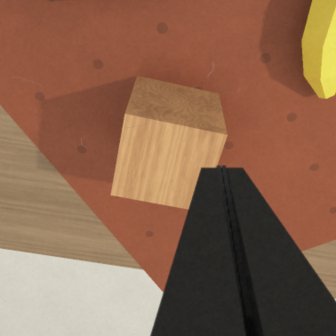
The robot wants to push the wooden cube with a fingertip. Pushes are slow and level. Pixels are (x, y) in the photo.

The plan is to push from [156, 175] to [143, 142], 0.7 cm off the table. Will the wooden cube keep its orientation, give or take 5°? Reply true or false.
false
